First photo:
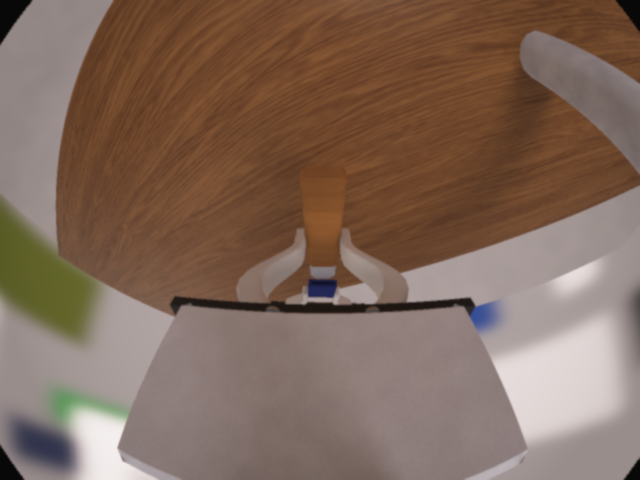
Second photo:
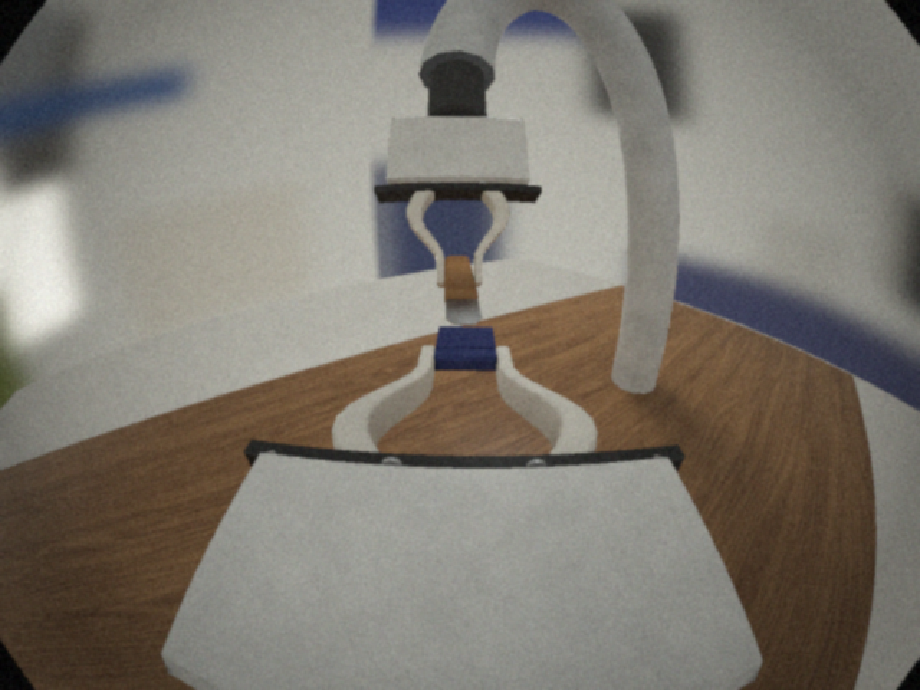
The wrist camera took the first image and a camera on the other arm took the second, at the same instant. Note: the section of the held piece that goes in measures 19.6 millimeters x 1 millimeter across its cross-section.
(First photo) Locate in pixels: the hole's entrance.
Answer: (322, 283)
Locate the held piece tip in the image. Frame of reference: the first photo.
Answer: (322, 278)
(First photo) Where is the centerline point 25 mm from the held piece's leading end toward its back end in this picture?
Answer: (322, 266)
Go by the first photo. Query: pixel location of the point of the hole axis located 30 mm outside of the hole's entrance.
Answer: (325, 268)
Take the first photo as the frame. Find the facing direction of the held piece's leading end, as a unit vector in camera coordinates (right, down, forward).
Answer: [-0.01, 0.50, 0.87]
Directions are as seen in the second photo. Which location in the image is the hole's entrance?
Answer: (465, 333)
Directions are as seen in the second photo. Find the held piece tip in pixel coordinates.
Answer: (464, 324)
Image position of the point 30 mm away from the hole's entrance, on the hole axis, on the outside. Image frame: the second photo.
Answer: (466, 311)
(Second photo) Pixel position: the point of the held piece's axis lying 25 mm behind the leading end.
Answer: (462, 305)
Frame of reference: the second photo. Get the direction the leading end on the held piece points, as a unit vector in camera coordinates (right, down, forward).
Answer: [0.06, 0.51, -0.86]
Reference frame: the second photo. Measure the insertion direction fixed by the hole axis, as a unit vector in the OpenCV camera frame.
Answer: [0.00, 0.47, -0.88]
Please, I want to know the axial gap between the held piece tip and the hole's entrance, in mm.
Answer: 11
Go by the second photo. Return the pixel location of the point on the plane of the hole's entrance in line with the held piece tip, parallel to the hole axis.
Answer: (464, 333)
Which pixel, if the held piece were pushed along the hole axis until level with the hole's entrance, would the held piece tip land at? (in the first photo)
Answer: (321, 283)
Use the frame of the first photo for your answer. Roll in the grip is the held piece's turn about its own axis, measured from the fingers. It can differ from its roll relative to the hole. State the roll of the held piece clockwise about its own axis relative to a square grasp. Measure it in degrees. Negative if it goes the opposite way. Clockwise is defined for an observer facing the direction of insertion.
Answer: 0.0
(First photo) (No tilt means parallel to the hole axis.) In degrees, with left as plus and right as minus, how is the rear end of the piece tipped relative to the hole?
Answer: +3.2°
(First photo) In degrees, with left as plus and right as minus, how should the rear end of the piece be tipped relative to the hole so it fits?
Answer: -3.2°
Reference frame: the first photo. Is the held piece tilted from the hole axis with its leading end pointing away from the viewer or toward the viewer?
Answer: away
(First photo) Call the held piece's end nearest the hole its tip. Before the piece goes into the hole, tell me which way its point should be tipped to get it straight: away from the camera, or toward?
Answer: Toward
